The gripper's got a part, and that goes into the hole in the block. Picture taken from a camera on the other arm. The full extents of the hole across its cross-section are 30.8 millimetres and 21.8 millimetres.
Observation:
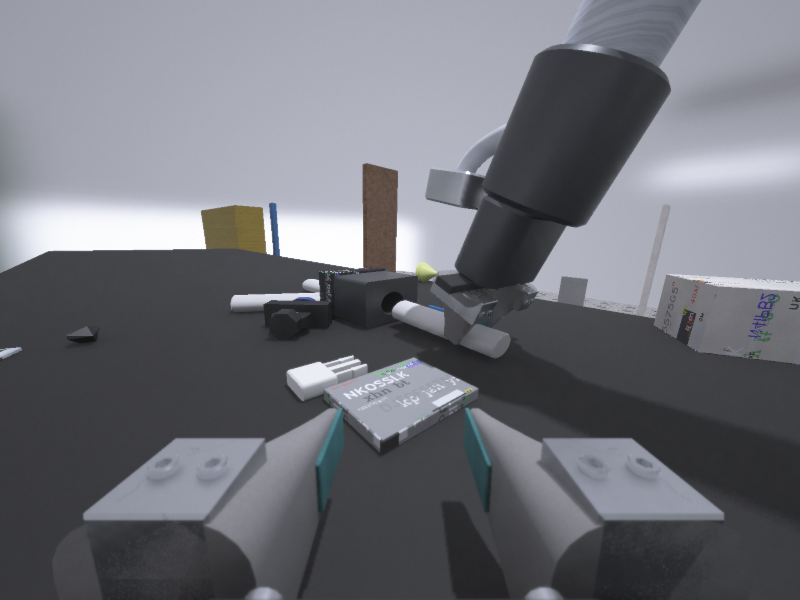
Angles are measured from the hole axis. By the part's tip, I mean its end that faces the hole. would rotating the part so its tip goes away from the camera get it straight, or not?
no
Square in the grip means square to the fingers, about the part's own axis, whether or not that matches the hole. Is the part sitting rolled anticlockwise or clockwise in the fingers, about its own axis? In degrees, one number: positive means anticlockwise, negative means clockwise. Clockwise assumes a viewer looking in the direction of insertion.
4
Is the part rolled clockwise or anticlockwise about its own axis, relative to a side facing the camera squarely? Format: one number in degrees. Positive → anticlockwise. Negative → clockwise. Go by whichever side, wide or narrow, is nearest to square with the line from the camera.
27
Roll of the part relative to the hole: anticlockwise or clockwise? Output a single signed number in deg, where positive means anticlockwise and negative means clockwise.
4
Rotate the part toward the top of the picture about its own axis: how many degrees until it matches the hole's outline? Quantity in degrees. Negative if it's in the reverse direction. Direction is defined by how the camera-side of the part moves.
4
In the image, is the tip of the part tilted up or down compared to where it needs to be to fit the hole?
up
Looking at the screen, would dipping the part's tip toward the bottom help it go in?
Yes
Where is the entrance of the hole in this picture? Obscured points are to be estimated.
(392, 303)
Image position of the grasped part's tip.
(401, 309)
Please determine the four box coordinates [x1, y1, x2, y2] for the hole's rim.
[381, 292, 403, 313]
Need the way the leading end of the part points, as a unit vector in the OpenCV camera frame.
[-0.70, -0.24, 0.67]
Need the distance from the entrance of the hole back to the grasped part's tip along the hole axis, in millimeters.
10 mm
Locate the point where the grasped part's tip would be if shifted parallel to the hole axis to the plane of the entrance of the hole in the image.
(394, 307)
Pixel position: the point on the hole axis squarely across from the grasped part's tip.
(399, 304)
